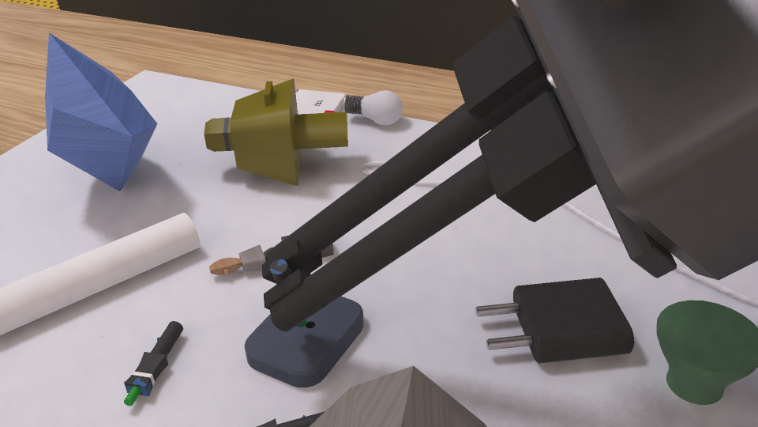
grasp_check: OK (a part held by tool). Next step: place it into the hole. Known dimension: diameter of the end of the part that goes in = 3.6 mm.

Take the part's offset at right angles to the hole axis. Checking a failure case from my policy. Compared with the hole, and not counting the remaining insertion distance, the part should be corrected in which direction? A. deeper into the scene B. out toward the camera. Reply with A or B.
A
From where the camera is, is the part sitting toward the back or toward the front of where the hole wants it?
front
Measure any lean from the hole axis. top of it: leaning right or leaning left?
left
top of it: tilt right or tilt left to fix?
right
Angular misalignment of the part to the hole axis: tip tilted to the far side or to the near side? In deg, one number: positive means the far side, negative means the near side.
15.9
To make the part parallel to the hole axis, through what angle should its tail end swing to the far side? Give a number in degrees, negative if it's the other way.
15.9
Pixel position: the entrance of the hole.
(310, 324)
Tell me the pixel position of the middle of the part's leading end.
(302, 323)
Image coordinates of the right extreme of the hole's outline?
(315, 324)
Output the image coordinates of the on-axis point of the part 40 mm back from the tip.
(279, 268)
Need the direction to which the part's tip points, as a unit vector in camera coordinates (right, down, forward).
[0.12, 0.61, 0.78]
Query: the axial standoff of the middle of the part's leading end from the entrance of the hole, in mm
5.5 mm
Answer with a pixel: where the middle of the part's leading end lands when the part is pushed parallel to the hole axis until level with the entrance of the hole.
(303, 333)
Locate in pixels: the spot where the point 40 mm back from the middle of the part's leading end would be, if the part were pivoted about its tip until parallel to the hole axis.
(292, 243)
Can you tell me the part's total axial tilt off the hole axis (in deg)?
17.8°
